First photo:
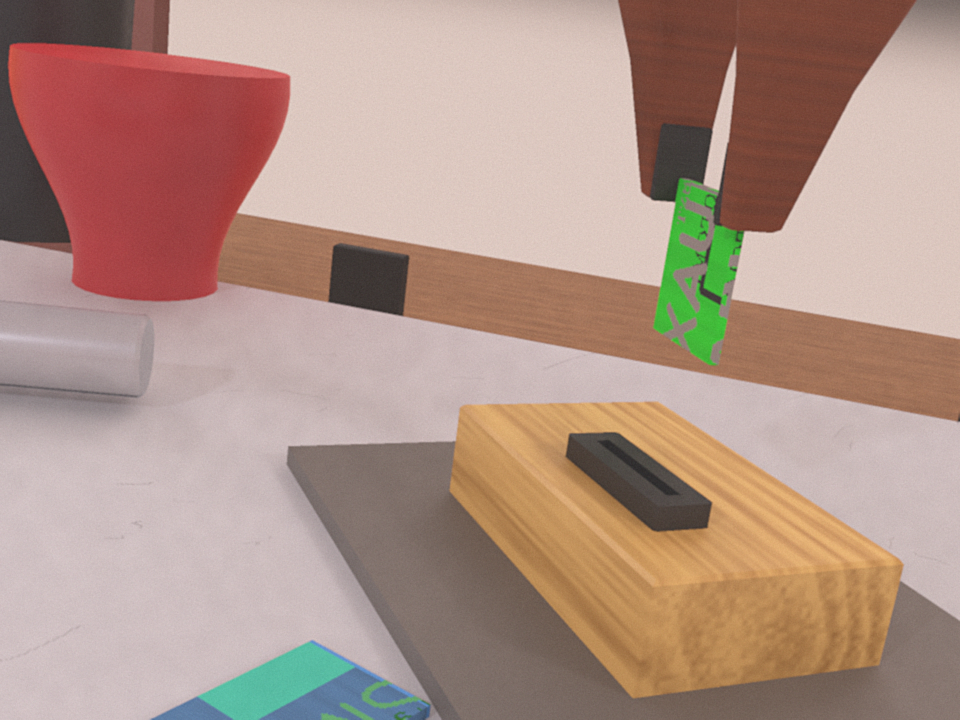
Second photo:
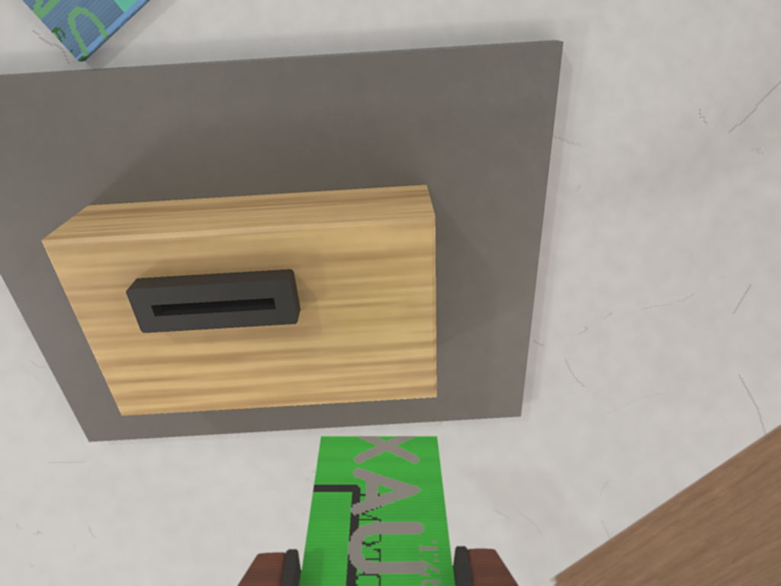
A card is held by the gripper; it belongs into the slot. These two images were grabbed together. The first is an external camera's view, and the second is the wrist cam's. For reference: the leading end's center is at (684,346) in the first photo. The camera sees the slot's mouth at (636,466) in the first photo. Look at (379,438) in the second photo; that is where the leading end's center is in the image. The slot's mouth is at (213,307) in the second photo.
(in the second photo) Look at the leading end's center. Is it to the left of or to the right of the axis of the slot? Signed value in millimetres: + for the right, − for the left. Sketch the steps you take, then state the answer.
Leading end at (379,438), slot at (213,307)
Gap along the axis ≈ 12.1 mm
Pushed straight in, it lands at (378,398)
Its miss has a component of 179.0 px to the right
Scale that way ≈ 4.71 px/mm
Offset = 179.0 / 4.71 = 38.0 mm
Answer: +38.0
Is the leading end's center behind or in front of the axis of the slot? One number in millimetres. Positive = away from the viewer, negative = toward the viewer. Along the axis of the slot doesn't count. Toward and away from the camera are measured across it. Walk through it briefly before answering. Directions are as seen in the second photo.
The second photo: leading end at (379,438), slot at (213,307)
The first photo: leading end at (684,346), slot at (636,466)
Let g be the gap along the axis, d the offset away from the second photo's camera, and s the offset to the right in the second photo
s ≈ 38.0 mm
In the second photo it looks 10.7 mm out along the axis: 0.6 g + 0.76 d - 0.24 s = 10.7
In the first photo it looks 25.5 mm out along the axis: 0.94 g + 0.09 d + 0.33 s = 25.5
Solving: g = 12.2 mm, d = 16.4 mm
Answer: +16.4
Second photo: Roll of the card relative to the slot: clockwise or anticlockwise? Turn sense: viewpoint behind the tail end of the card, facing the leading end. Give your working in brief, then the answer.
Across its leading end, its midline runs from (321,438) to (436,439)
Matched to the slot, that would run from (321,441) to (436,436)
So it's rolled about 4° clockwise
Answer: clockwise
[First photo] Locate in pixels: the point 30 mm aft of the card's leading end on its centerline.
(711,199)
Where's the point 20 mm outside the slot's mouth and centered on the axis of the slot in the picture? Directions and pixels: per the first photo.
(655,355)
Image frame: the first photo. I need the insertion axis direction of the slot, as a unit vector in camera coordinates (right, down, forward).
[-0.12, 0.95, 0.28]
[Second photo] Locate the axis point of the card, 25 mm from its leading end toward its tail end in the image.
(377,555)
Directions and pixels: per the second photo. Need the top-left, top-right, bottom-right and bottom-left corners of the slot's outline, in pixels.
(150,305), (273,297), (276,309), (154,316)
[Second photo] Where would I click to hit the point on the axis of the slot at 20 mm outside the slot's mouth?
(180,372)
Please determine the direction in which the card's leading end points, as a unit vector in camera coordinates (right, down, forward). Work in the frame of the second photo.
[-0.01, -0.52, 0.86]
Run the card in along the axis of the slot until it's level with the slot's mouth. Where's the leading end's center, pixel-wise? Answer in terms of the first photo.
(674,402)
